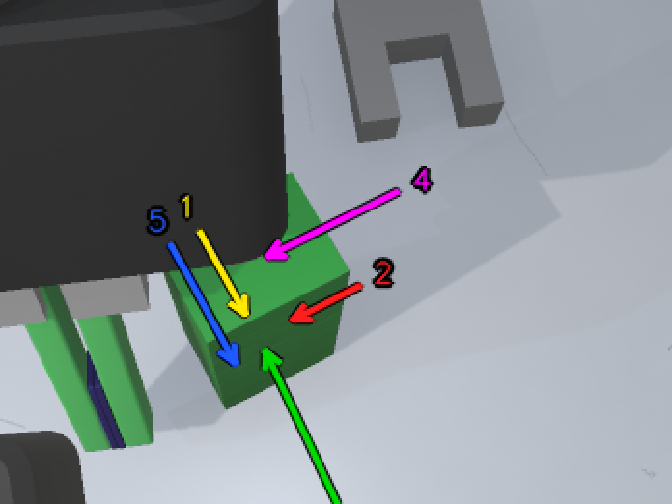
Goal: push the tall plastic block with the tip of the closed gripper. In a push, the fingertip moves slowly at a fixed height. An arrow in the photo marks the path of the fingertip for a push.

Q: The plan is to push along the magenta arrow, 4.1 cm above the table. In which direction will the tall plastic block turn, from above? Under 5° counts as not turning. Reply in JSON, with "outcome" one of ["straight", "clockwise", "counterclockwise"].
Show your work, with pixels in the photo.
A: The push goes from [397, 191] to [268, 256].
In the photo, it goes mostly left.
The center of mass is at [254, 305].
The push's line passes above the center of mass.
Pushing left, above the center of mass, turns it counterclockwise.
Answer: {"outcome": "counterclockwise"}
